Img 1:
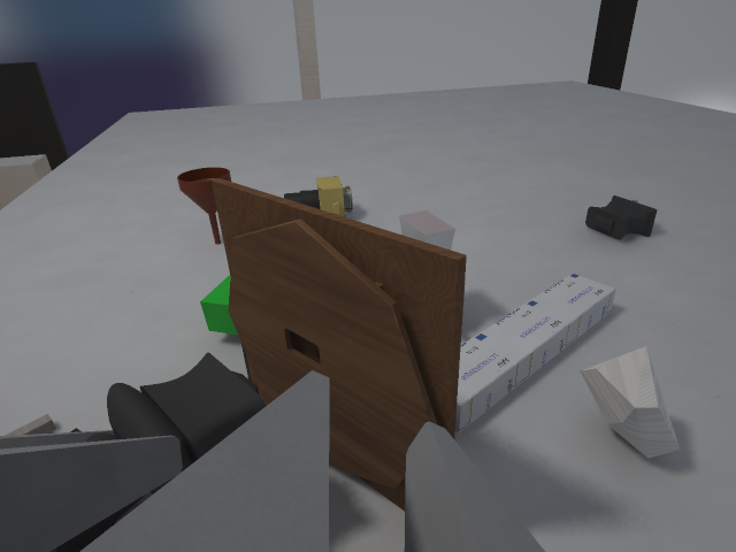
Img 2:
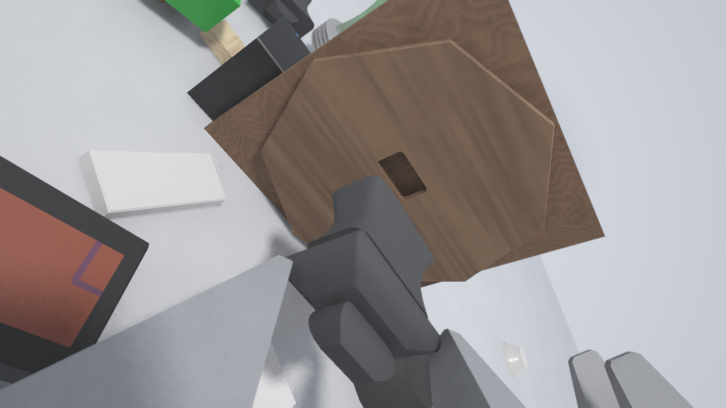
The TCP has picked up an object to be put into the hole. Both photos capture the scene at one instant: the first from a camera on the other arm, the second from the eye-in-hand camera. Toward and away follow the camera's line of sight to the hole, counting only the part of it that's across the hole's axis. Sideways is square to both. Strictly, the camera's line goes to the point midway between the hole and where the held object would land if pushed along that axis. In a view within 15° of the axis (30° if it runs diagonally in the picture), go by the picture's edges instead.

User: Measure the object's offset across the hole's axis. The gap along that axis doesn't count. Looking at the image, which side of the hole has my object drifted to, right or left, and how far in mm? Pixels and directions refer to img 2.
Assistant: Left, 3 mm

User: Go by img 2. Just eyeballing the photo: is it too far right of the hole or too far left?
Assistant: It's too far left.

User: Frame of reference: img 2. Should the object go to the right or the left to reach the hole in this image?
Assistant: The right

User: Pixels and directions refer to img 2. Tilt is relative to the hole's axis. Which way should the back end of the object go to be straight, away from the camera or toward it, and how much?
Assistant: Away from the camera, 2 degrees.

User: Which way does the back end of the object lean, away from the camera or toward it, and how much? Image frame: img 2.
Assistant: Toward the camera, 2 degrees.

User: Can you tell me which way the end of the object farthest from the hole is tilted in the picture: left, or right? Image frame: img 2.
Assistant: Left

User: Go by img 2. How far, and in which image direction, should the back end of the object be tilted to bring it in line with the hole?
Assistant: 2° to the right

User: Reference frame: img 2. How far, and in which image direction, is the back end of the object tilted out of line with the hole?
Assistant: 2° to the left

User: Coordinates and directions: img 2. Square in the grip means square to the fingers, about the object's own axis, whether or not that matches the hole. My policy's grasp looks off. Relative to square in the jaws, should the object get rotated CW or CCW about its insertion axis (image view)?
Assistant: CCW

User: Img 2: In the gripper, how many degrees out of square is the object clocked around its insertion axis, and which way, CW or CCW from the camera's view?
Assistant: 31° CW

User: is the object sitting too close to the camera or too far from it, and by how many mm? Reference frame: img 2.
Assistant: too far from the camera, 1 mm
